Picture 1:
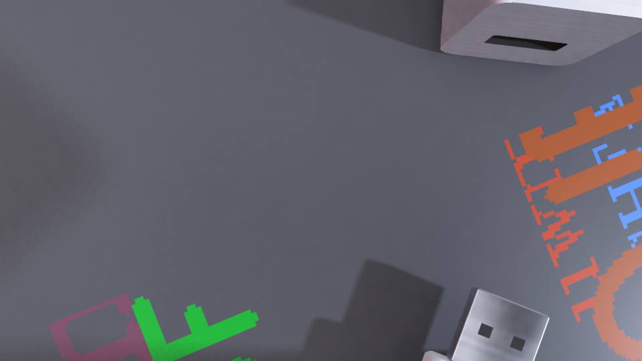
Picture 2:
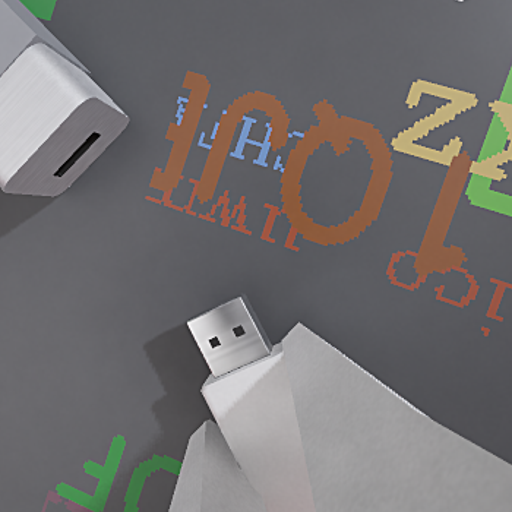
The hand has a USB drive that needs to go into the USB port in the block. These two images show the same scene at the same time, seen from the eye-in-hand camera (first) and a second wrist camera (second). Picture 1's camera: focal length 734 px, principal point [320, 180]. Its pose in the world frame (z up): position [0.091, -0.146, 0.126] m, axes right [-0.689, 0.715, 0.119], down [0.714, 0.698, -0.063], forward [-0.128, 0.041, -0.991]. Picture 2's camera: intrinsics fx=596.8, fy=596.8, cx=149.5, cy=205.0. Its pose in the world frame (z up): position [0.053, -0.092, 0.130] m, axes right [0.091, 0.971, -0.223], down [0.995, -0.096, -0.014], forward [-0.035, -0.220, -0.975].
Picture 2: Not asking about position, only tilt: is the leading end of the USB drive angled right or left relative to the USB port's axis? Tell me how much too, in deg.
16 degrees right

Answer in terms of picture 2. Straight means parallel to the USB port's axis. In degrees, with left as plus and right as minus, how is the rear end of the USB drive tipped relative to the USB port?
+16°

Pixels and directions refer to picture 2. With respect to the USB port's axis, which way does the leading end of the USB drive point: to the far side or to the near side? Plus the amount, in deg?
4 degrees to the near side

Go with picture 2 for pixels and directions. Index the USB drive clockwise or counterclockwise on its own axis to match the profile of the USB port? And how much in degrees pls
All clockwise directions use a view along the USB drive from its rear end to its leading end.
7 degrees clockwise

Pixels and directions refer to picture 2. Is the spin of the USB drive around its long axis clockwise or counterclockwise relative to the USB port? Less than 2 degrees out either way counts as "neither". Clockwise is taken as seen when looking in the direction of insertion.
counterclockwise

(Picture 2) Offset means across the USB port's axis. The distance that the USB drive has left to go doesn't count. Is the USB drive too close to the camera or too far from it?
Too close

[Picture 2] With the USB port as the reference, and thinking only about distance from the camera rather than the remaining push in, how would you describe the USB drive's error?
Closer to the camera than the target

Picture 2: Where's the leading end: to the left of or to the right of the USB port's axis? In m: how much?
0.0009 m left

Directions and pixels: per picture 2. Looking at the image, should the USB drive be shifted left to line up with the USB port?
No
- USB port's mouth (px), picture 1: [525, 43]
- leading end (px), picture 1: [510, 301]
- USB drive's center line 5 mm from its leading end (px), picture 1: [499, 331]
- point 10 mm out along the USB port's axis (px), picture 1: [521, 103]
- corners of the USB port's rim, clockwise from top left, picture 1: [483, 42], [494, 34], [569, 43], [555, 51]
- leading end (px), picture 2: [215, 307]
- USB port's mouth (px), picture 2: [77, 154]
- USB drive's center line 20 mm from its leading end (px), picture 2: [264, 402]
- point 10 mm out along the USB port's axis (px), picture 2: [109, 188]
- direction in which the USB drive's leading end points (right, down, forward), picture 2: [-0.45, -0.89, 0.10]
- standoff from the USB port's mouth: 0.0418 m
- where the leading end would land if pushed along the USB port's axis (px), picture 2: [72, 155]
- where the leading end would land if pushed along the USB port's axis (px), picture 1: [527, 39]

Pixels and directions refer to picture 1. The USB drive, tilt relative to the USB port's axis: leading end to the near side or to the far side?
far side

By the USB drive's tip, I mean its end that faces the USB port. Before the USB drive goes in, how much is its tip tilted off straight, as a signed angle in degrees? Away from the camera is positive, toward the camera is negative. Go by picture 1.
+5°
